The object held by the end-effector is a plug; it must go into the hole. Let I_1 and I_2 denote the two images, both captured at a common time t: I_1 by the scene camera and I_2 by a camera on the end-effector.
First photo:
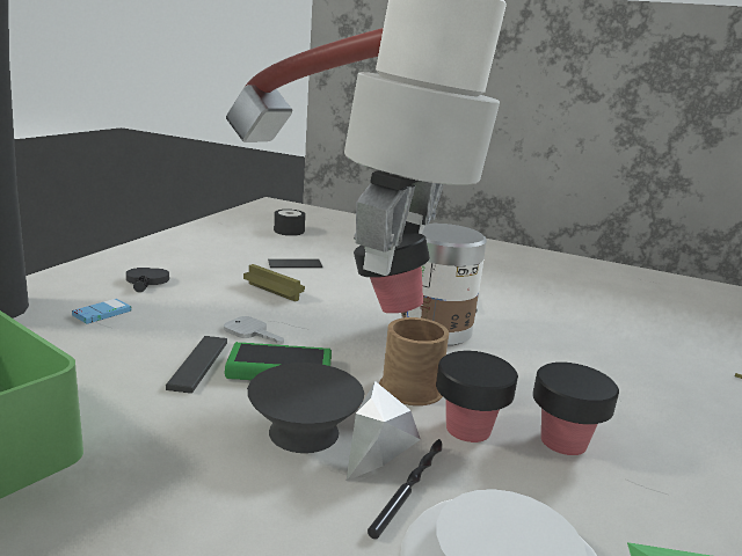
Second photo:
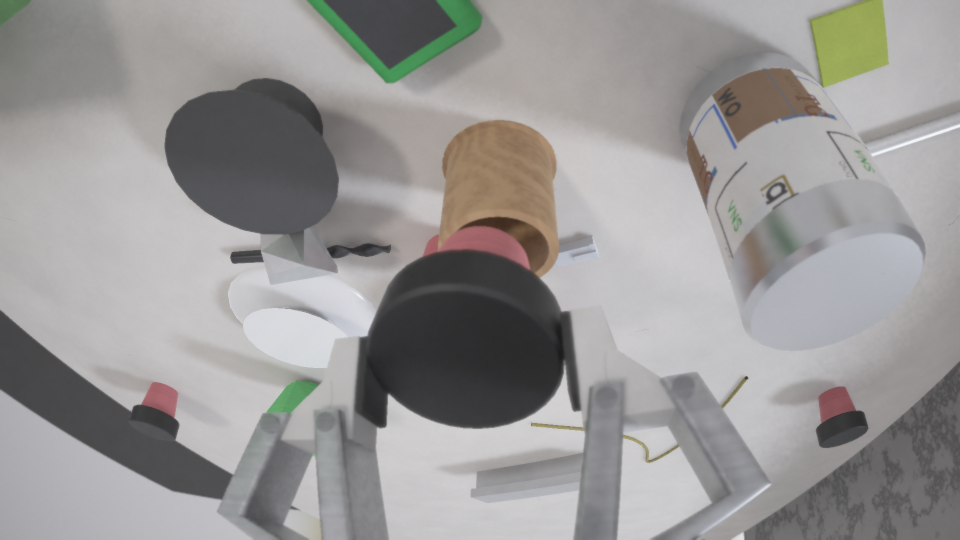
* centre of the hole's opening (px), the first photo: [418, 329]
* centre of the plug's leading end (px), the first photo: [402, 305]
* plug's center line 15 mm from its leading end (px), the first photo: [397, 282]
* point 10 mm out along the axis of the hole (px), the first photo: [420, 315]
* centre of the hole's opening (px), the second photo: [498, 252]
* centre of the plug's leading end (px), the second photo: [482, 266]
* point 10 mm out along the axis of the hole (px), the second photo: [497, 277]
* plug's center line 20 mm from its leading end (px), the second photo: [473, 311]
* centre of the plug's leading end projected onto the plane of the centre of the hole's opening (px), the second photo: [484, 228]
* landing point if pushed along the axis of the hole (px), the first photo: [400, 327]
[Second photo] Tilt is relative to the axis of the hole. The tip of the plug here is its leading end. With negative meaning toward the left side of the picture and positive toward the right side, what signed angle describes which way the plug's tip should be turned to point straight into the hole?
-4.6°
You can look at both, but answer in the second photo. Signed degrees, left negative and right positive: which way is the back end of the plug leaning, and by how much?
-4.6°
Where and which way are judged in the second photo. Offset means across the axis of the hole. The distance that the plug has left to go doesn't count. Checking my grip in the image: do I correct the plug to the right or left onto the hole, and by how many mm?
Right, 4.5 mm
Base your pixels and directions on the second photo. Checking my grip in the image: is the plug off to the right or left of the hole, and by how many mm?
Left, 4.5 mm
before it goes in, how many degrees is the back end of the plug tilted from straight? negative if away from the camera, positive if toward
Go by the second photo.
+17.5°
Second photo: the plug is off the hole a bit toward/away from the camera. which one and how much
toward, 10.4 mm
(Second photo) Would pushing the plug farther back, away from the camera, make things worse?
No
